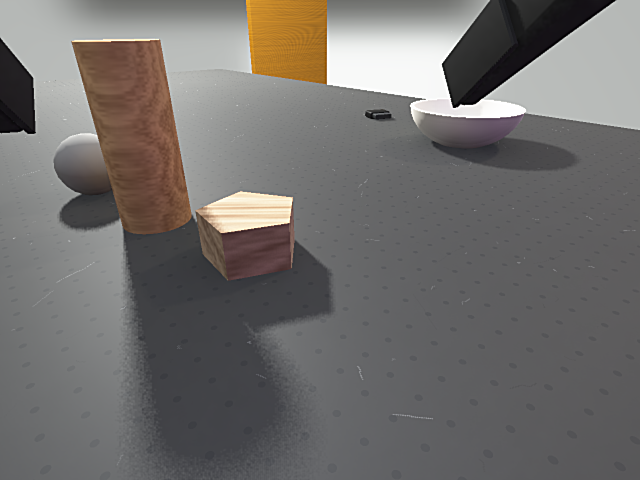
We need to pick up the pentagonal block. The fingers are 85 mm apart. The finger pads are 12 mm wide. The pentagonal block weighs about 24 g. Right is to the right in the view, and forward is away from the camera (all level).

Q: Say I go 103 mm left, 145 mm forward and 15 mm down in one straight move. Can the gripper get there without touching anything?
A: Yes
